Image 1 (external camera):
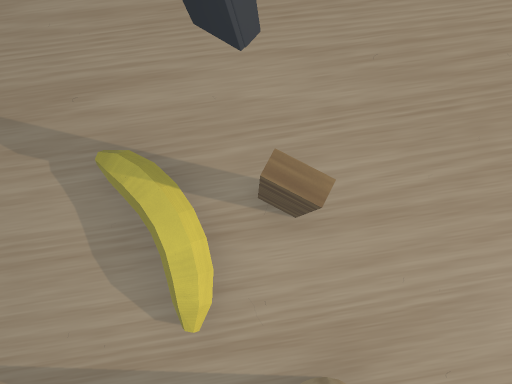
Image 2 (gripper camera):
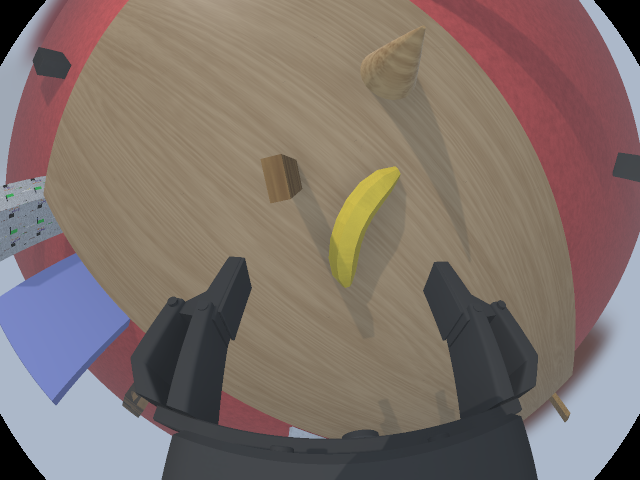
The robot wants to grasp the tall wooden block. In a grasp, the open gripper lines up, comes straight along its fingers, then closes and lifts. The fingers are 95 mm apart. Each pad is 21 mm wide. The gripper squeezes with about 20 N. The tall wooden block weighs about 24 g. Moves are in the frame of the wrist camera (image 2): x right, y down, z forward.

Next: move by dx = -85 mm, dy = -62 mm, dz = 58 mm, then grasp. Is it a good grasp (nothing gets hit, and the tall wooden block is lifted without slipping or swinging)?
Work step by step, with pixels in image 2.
Open fingertips: [181, 188] and [284, 184]
Their height above the table: 63 mm
Way in: a finger hits the tall wooden block at [279, 201].
Answer: No
